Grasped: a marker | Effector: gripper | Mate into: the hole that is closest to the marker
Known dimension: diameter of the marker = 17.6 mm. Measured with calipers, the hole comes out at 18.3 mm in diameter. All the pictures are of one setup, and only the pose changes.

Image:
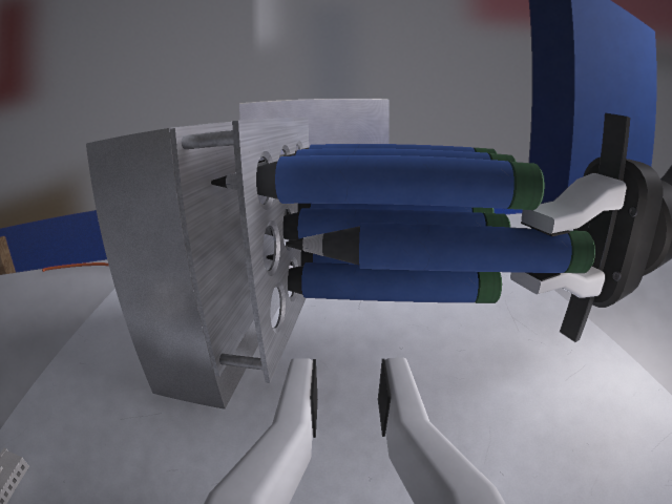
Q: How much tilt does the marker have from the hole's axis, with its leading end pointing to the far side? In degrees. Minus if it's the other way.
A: 0
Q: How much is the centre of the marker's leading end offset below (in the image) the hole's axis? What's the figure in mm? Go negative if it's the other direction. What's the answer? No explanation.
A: -1.9
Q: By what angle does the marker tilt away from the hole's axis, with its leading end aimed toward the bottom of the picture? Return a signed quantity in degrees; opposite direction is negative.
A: 0
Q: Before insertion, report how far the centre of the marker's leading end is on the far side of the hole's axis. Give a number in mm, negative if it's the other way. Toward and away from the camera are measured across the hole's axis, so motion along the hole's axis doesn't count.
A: -0.4
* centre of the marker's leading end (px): (286,243)
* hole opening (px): (272,248)
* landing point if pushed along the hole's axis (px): (272,243)
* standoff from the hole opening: 5.8 mm

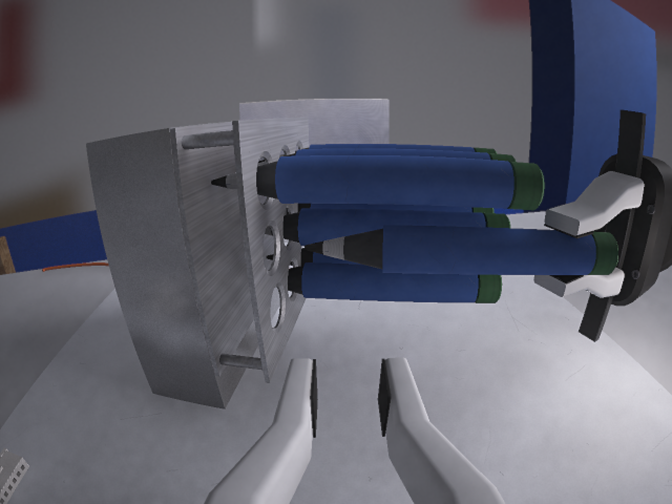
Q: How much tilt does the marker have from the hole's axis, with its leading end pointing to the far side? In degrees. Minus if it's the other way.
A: 1
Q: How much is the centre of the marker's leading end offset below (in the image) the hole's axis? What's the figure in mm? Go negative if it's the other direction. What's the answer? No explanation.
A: -0.6
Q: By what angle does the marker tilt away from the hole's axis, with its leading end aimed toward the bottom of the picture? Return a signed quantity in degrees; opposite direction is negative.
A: 0
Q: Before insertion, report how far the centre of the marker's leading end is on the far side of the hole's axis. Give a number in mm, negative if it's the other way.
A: -4.2
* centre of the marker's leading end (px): (305,247)
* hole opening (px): (272,248)
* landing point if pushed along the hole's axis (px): (268,246)
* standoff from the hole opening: 14.4 mm

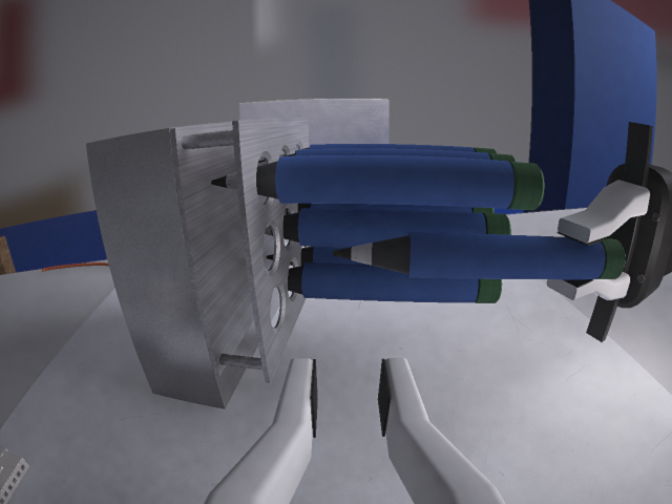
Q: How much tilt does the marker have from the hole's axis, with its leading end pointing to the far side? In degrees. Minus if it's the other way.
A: 0
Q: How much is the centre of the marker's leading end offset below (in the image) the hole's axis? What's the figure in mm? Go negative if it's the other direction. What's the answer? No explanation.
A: 1.3
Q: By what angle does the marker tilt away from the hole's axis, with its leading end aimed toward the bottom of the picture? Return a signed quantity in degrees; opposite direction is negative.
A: 0
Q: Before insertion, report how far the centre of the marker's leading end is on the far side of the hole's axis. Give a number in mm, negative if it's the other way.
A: 1.6
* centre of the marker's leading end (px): (332,253)
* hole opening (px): (272,248)
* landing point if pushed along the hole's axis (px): (273,251)
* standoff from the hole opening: 24.3 mm

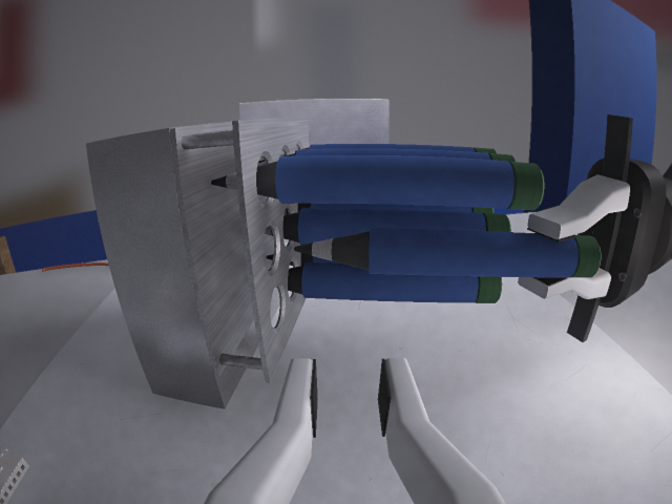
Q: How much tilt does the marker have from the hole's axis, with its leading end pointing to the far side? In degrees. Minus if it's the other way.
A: 0
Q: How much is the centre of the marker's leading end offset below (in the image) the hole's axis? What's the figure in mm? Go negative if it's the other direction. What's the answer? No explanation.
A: 0.0
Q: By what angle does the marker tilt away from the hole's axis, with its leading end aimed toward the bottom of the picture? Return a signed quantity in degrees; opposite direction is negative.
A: 0
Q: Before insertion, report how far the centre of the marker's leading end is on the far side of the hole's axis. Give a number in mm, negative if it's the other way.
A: 0.0
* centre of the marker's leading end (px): (294,248)
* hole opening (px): (272,248)
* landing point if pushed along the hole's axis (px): (272,248)
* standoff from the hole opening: 9.3 mm

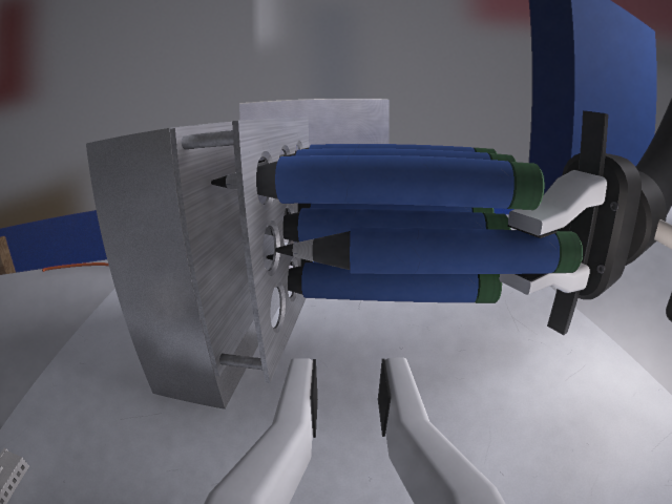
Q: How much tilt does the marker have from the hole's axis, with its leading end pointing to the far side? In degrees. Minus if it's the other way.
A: -3
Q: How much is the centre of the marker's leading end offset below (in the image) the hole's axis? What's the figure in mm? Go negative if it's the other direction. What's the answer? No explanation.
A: 0.6
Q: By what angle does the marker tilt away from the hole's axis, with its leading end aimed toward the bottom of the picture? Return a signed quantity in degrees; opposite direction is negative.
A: 1
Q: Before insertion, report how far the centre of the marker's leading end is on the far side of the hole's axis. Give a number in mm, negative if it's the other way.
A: -2.0
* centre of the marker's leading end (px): (275,249)
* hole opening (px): (272,248)
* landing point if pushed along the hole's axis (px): (270,249)
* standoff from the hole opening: 2.1 mm
